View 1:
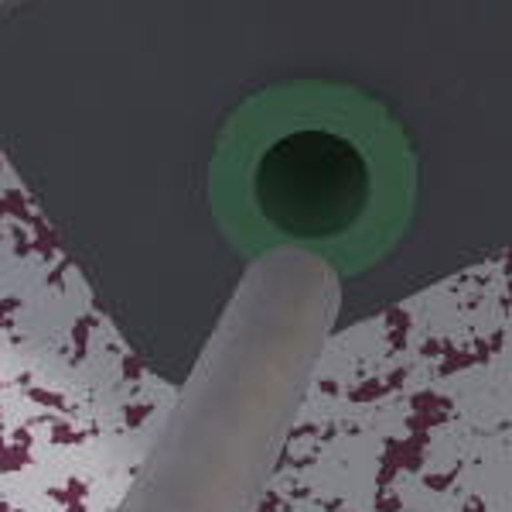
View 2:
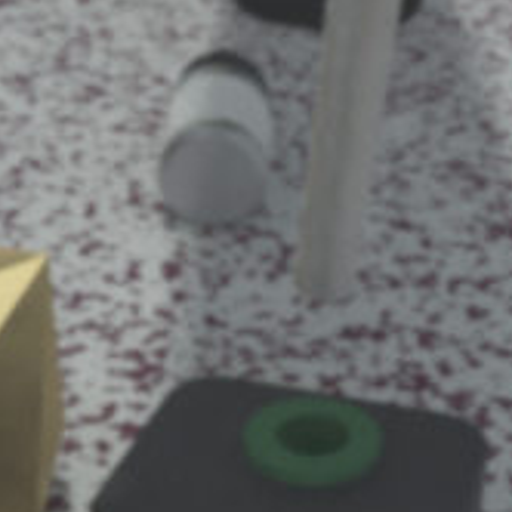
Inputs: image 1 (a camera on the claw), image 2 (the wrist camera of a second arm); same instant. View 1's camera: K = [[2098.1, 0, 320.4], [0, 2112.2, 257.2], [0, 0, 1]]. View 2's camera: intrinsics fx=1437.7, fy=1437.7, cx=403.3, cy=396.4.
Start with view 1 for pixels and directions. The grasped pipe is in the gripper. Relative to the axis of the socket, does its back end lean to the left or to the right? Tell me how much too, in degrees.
Left, 9°
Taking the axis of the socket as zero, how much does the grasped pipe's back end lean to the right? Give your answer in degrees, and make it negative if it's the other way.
-9
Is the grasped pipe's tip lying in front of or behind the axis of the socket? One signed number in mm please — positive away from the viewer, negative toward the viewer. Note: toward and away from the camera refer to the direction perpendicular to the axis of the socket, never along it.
0.2
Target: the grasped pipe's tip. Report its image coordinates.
(291, 293)
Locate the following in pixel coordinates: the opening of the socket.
(312, 185)
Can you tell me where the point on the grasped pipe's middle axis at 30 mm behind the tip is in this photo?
(216, 450)
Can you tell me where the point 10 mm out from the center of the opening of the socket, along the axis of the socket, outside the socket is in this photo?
(310, 224)
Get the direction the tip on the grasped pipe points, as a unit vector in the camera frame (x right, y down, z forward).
[0.16, -0.36, 0.92]
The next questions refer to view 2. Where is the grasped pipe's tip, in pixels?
(324, 284)
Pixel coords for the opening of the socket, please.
(312, 434)
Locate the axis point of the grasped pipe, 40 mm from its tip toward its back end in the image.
(362, 13)
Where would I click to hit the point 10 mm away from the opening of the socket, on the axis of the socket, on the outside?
(314, 376)
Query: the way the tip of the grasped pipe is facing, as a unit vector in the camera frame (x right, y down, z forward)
[-0.15, 0.77, 0.63]
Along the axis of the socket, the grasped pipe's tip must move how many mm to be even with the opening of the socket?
25.6 mm
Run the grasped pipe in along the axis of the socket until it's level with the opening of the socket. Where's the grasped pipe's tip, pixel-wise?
(319, 438)
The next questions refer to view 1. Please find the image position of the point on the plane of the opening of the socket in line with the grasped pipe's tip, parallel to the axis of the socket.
(298, 186)
